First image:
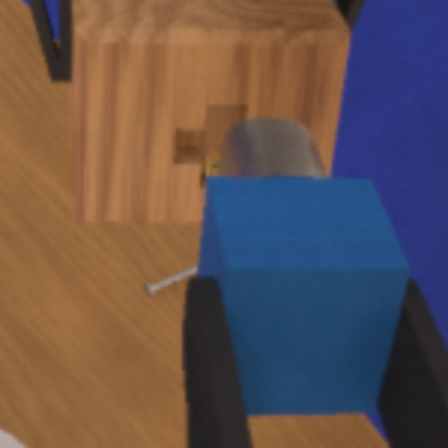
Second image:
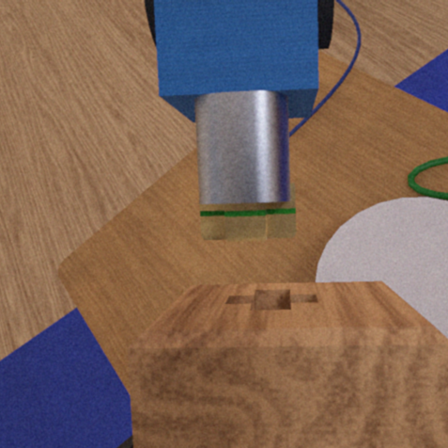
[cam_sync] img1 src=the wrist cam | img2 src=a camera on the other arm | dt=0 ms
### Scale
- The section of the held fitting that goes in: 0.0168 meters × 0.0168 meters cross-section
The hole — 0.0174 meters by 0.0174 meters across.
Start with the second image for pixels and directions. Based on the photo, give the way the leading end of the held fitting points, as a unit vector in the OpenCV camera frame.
[0.03, 0.99, 0.10]
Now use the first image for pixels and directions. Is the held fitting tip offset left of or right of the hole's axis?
Right
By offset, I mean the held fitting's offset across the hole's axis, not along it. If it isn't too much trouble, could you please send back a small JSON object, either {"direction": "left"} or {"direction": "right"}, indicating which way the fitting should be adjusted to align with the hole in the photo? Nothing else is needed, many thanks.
{"direction": "left"}
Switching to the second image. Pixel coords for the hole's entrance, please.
(271, 298)
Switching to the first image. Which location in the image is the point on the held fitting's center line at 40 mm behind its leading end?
(299, 323)
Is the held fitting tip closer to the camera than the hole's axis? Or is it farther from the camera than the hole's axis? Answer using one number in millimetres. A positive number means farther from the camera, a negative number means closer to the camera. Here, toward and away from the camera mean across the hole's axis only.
-2
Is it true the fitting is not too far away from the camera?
Yes
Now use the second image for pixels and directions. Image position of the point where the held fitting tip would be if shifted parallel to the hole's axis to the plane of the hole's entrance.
(252, 302)
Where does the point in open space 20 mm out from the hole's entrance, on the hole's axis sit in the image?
(268, 194)
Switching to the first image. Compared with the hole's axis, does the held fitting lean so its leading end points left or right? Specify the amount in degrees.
0.0°
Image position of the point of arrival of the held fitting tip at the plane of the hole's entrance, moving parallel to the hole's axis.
(244, 132)
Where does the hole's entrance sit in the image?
(223, 147)
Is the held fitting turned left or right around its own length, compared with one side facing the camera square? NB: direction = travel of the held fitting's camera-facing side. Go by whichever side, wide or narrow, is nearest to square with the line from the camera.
Right
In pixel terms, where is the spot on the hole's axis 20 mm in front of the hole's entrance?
(239, 210)
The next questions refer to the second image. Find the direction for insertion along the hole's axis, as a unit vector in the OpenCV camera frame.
[0.03, 0.99, 0.10]
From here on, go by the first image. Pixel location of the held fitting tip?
(255, 169)
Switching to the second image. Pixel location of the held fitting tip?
(250, 237)
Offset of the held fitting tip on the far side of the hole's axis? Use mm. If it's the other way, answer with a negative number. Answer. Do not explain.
-3
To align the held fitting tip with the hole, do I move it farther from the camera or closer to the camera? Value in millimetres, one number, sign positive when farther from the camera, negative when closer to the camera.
3
